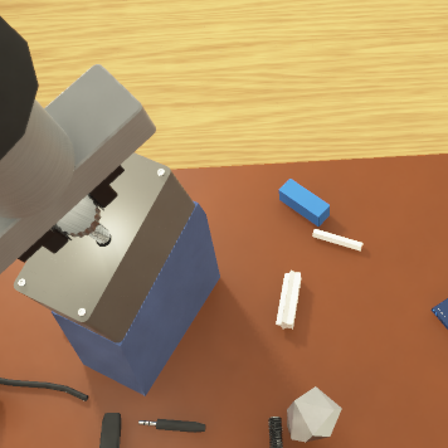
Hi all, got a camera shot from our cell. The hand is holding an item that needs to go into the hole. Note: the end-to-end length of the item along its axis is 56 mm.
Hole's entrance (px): (103, 239)
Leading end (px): (102, 235)
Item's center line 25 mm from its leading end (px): (91, 226)
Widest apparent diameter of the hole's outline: 17 px
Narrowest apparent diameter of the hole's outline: 14 px
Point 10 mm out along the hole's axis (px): (97, 233)
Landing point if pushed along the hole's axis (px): (103, 236)

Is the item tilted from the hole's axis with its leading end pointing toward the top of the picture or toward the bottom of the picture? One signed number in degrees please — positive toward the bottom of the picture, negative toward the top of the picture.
-6

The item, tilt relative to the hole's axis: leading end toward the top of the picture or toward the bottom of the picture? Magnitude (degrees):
6° up

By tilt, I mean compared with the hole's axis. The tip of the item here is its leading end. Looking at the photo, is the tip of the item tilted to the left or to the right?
To the left.

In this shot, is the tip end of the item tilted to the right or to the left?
It's tilted to the left.

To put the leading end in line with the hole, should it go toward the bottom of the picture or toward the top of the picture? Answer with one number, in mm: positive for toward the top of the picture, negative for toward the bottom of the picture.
-1
